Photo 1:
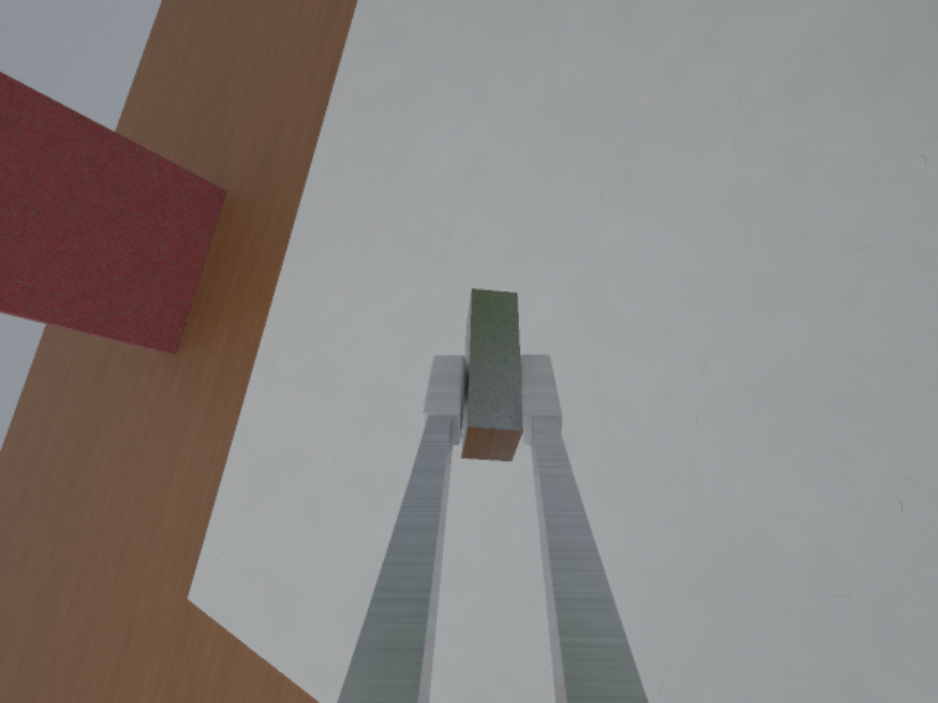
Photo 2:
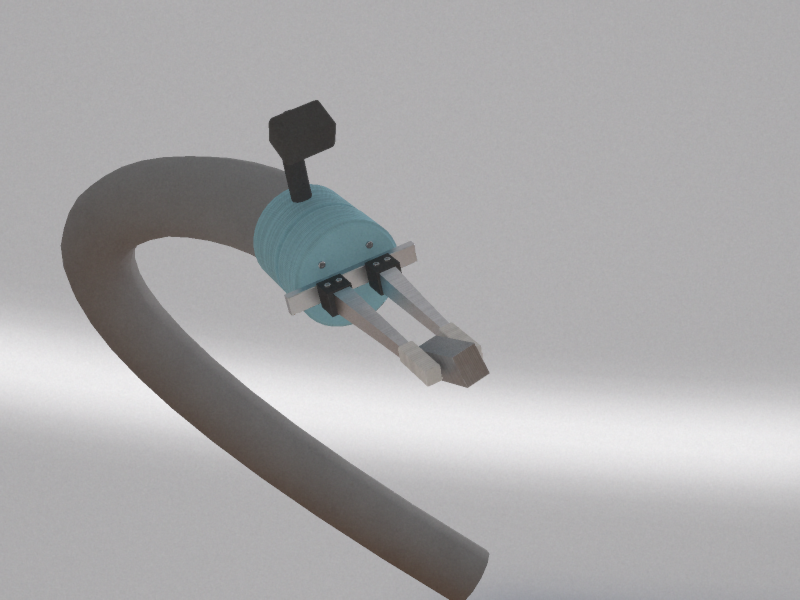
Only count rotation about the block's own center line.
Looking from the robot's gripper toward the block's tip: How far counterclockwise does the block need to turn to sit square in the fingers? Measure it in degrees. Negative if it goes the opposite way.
8
